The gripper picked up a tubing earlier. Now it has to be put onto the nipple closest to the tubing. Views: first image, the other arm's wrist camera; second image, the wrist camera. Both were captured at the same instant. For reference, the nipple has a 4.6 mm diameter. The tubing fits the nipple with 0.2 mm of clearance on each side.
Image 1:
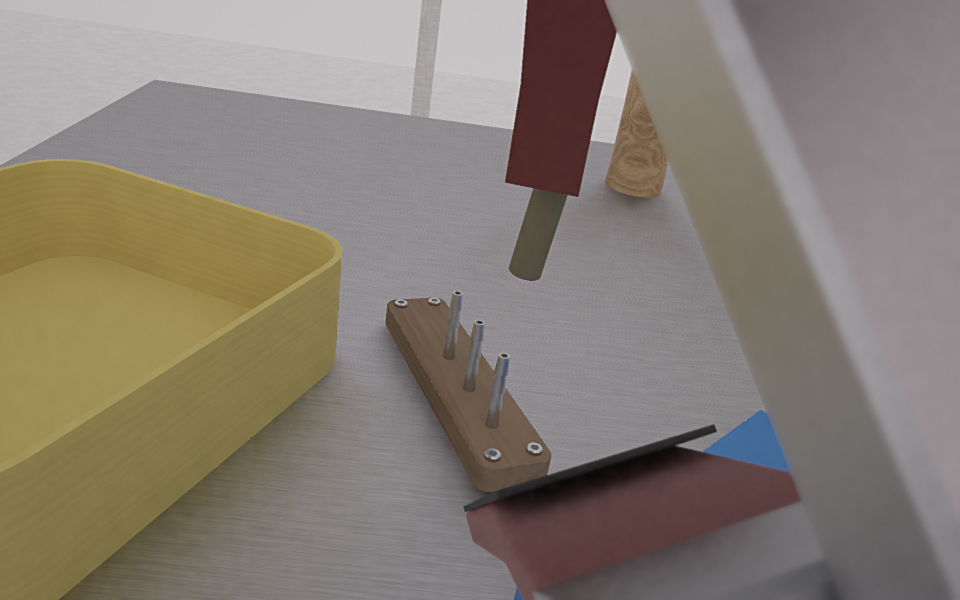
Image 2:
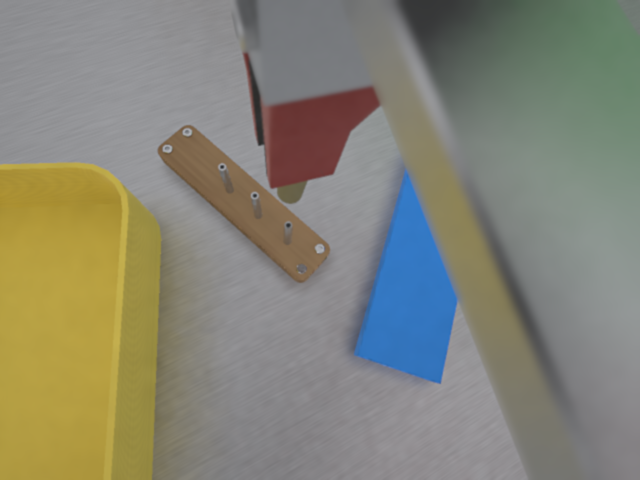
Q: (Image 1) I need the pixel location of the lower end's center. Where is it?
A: (524, 273)
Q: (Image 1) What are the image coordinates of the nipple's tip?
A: (504, 355)
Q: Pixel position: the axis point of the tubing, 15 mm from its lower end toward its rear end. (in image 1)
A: (538, 229)
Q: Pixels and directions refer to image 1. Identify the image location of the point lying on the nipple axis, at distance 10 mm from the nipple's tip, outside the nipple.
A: (509, 328)
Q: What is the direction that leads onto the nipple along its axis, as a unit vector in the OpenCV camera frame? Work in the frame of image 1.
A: [-0.14, 0.88, 0.45]
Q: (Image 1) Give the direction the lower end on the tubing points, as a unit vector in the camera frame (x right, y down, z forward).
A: [-0.25, 0.85, 0.45]
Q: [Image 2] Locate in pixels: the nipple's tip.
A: (288, 225)
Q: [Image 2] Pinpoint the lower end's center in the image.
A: (289, 192)
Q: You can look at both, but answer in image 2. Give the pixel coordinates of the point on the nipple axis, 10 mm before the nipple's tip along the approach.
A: (288, 218)
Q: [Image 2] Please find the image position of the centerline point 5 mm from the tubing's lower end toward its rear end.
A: (291, 186)
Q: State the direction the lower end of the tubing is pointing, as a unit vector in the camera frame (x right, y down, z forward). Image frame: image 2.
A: [-0.20, 0.32, 0.93]
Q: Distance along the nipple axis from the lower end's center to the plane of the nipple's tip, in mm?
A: 27.4 mm
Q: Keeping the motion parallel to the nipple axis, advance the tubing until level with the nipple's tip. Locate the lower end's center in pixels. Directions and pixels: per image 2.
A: (288, 215)
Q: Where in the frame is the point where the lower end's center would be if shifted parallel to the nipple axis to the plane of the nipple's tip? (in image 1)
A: (510, 349)
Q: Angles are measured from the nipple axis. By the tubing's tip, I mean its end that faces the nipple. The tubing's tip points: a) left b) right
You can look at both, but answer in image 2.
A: a
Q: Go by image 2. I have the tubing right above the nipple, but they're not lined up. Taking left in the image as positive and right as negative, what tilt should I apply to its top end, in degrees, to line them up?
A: 6°
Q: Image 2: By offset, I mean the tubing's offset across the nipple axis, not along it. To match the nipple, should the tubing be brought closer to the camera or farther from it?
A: Closer
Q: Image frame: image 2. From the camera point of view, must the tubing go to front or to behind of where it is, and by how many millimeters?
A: To front, 4.7 mm
